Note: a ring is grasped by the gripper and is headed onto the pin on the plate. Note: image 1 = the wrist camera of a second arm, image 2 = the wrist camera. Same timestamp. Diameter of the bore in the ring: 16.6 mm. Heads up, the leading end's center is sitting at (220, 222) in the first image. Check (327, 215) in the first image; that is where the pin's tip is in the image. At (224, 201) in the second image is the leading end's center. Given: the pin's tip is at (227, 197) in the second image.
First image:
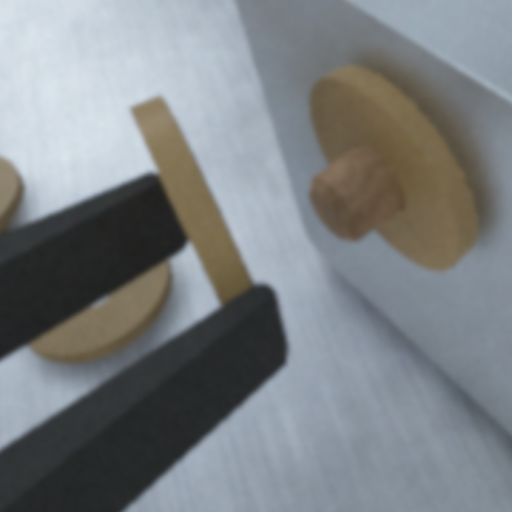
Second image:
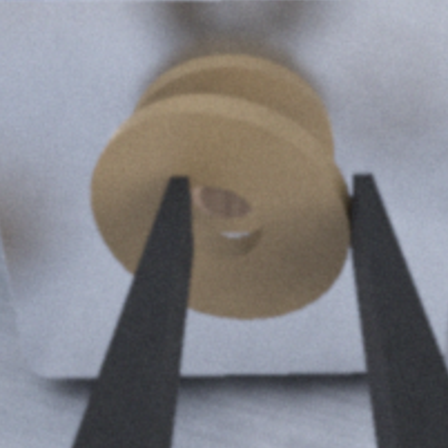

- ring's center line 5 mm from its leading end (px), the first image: (192, 235)
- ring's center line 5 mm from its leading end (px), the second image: (217, 220)
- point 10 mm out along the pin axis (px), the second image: (225, 230)
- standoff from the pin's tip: 20.3 mm
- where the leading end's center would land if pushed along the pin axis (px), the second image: (229, 133)
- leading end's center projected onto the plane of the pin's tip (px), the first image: (314, 159)
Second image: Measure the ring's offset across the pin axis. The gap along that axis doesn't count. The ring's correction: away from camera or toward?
Away from the camera.
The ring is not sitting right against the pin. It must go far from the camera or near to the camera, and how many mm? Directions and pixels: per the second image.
Far from the camera, by 17.0 mm.
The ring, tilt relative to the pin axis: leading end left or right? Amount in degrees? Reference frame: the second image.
right, 12°
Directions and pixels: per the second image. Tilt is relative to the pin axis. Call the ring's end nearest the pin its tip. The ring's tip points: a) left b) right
b
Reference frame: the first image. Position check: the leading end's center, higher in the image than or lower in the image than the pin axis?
higher
